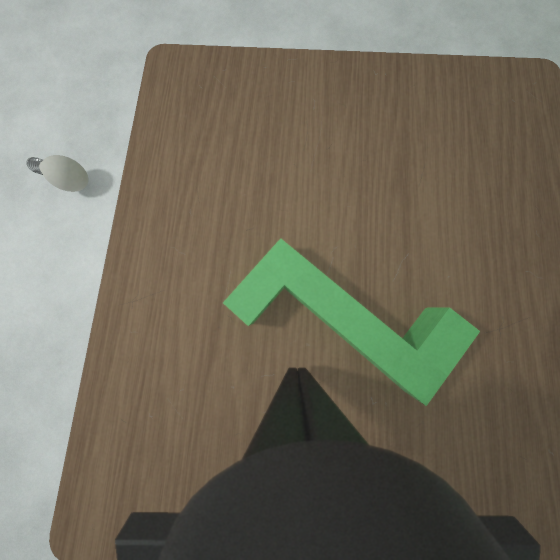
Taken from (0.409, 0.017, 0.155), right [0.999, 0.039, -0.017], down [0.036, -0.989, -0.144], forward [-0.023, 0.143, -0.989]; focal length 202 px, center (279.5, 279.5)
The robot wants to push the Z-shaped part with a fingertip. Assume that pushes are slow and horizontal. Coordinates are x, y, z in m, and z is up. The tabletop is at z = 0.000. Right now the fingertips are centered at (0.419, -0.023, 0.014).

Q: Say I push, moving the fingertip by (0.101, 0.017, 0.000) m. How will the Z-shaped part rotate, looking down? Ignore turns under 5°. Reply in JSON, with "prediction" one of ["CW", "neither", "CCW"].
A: {"prediction": "CCW"}

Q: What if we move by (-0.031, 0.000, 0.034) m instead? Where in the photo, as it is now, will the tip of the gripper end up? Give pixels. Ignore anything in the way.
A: (240, 389)
